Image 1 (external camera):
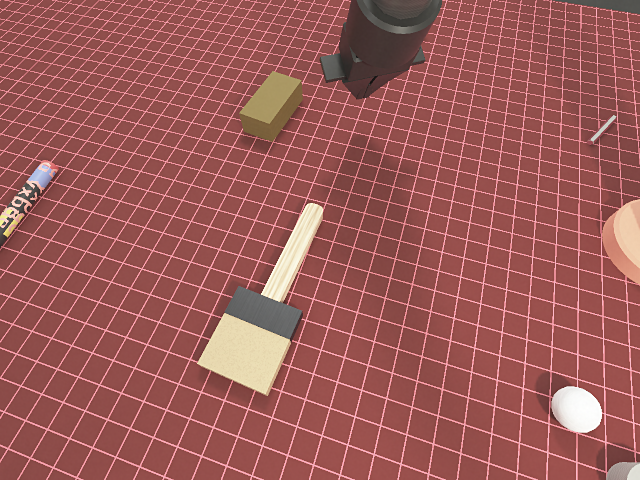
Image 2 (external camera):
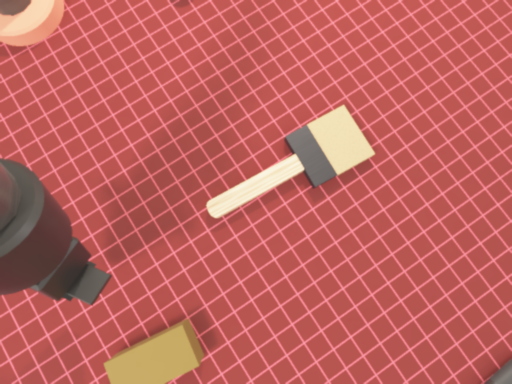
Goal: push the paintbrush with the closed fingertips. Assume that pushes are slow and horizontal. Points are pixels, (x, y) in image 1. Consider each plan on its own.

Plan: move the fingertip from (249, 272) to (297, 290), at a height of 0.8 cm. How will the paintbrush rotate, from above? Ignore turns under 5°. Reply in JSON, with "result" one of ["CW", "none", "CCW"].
{"result": "CW"}

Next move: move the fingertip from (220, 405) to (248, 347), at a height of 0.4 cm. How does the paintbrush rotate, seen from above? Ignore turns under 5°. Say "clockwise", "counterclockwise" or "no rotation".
no rotation

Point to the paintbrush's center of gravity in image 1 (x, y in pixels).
(268, 305)
